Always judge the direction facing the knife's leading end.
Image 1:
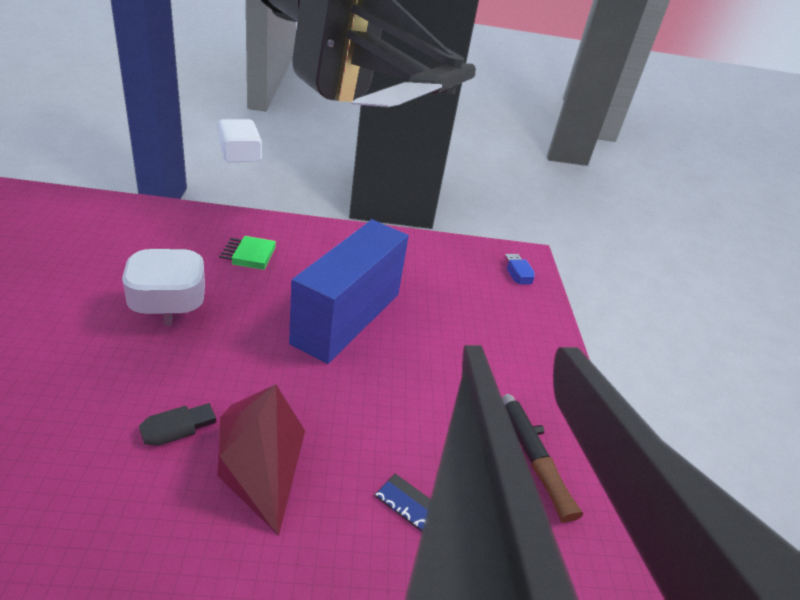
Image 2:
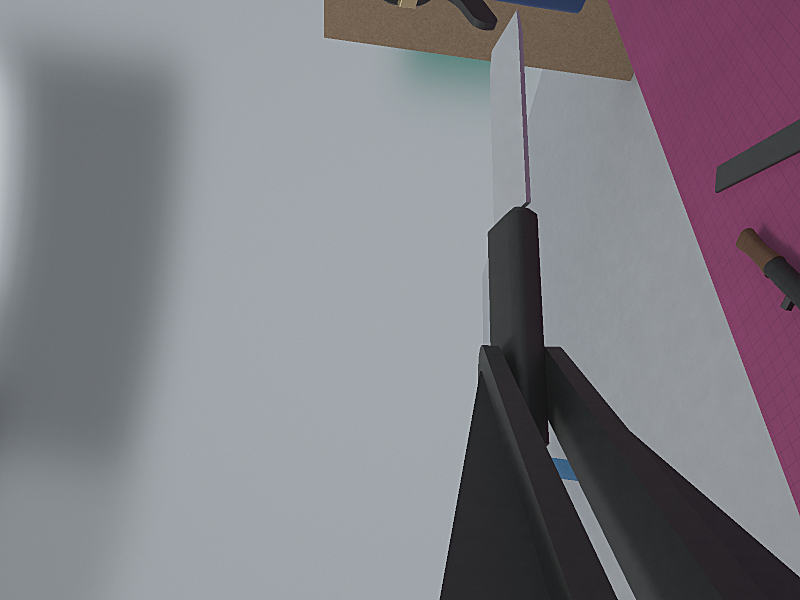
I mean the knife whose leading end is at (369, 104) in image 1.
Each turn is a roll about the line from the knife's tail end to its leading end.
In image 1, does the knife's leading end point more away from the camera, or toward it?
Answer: toward
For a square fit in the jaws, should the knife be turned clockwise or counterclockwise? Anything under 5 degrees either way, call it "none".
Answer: clockwise
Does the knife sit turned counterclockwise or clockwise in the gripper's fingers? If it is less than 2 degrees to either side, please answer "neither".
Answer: counterclockwise
